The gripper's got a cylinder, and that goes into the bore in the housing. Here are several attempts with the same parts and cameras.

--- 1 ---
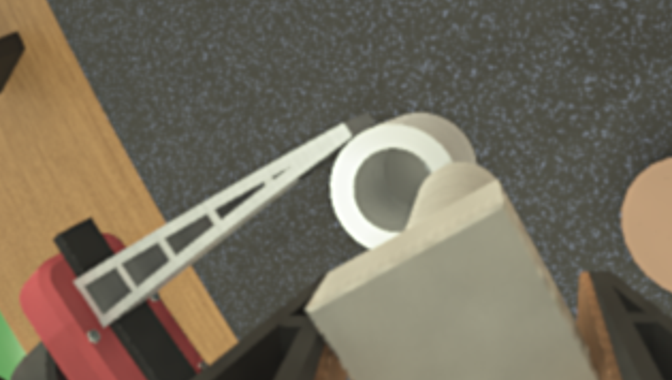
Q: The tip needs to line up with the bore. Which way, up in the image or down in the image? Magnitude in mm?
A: Up, 2.1 mm
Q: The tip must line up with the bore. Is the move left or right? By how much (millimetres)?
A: Left, 17.5 mm
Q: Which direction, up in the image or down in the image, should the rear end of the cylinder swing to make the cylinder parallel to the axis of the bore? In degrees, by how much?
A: Down, 1°

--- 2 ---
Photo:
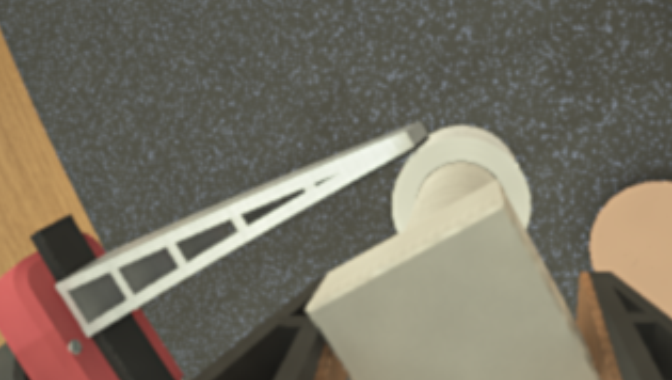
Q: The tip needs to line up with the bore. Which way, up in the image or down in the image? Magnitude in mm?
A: 0.0 mm
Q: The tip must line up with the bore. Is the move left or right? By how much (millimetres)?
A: 0.0 mm
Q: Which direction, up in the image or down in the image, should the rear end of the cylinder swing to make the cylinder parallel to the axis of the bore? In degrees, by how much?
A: 0°

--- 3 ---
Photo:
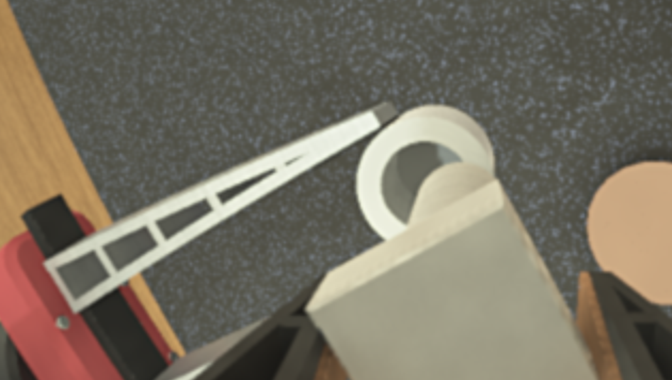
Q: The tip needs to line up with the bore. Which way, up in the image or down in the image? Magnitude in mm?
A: Up, 4.6 mm
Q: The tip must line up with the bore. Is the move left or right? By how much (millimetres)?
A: Left, 8.6 mm
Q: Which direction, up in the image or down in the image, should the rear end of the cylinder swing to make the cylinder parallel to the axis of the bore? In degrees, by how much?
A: Down, 2°

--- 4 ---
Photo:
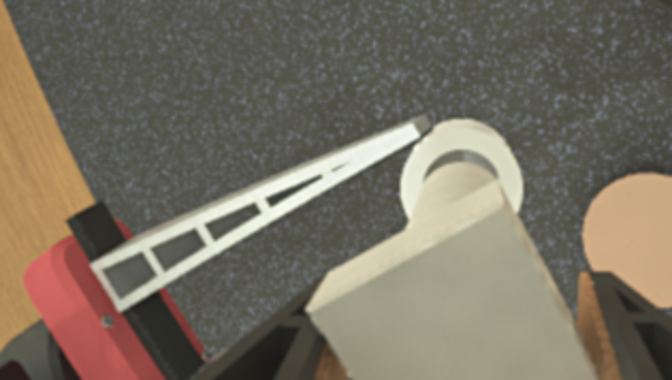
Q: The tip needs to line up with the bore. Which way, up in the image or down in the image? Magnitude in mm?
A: 0.0 mm
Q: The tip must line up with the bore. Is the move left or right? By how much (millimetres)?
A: 0.0 mm
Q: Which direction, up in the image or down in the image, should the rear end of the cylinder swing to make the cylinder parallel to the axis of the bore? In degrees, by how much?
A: 0°

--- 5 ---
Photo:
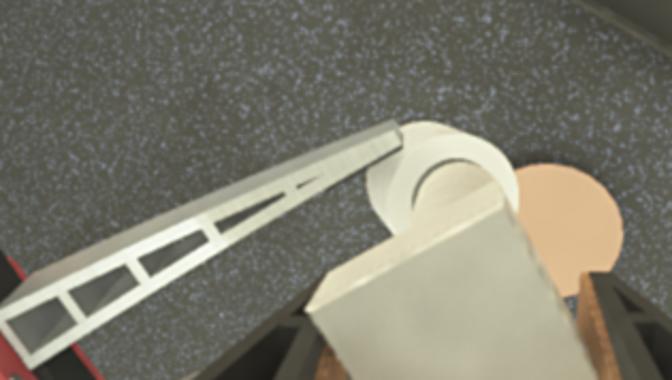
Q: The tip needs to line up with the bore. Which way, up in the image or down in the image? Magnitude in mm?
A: Up, 0.1 mm
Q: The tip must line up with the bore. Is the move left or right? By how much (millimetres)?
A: Left, 0.1 mm
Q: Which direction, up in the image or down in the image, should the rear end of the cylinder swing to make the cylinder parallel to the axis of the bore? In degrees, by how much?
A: Down, 1°

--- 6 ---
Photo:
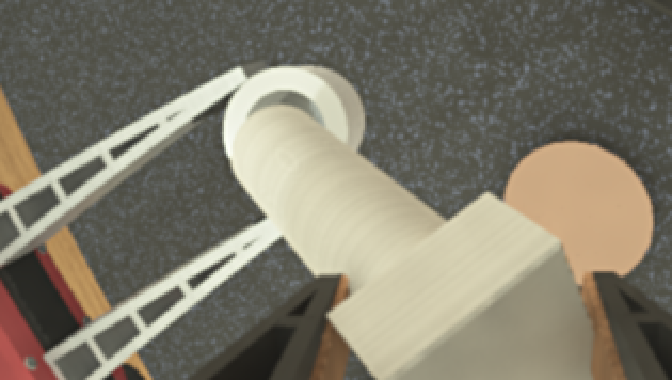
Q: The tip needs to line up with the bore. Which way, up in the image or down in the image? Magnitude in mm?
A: Up, 2.1 mm
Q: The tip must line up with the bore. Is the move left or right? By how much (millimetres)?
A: Left, 4.3 mm
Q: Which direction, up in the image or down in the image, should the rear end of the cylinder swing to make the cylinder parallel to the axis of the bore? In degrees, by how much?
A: Up, 13°

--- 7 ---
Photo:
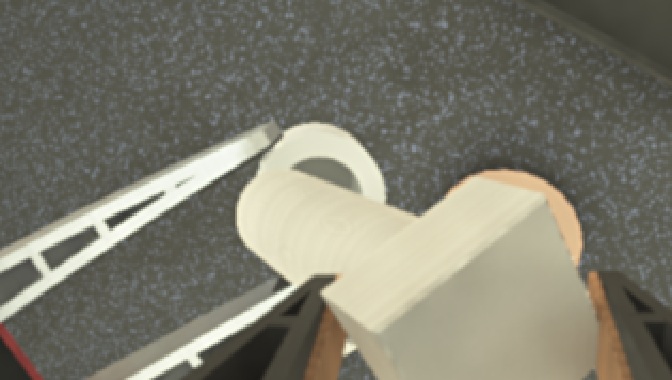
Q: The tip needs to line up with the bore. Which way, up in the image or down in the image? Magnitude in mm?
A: Up, 0.5 mm
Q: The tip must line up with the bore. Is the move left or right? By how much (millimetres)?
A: Right, 9.4 mm

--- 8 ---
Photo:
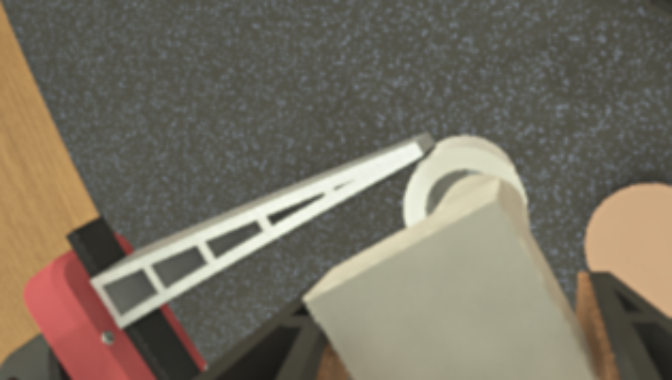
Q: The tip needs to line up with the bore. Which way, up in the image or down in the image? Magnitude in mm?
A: Down, 2.2 mm
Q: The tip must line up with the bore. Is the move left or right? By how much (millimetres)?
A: Left, 4.2 mm
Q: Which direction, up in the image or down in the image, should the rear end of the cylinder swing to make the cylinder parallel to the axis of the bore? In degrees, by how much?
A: Down, 2°
